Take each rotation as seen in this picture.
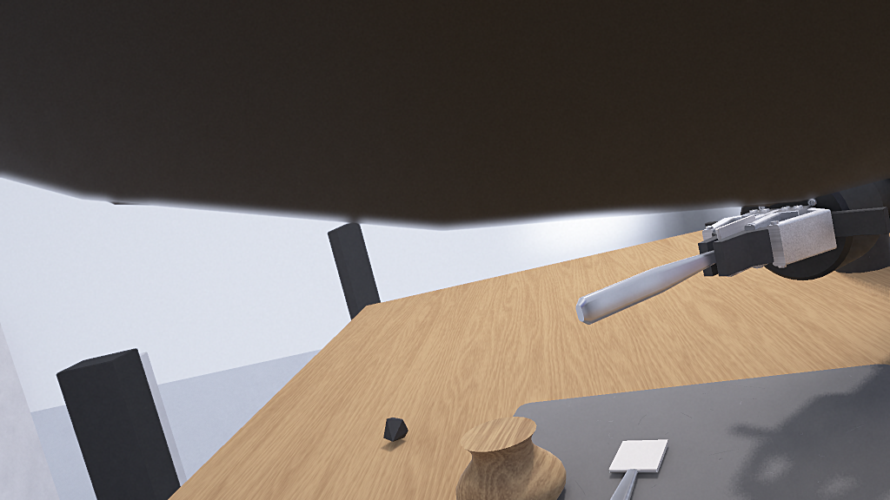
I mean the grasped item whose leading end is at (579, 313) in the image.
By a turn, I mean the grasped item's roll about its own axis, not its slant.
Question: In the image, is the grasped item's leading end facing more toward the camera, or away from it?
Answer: Toward

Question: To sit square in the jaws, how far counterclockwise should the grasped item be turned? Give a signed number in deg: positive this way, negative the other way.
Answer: -5
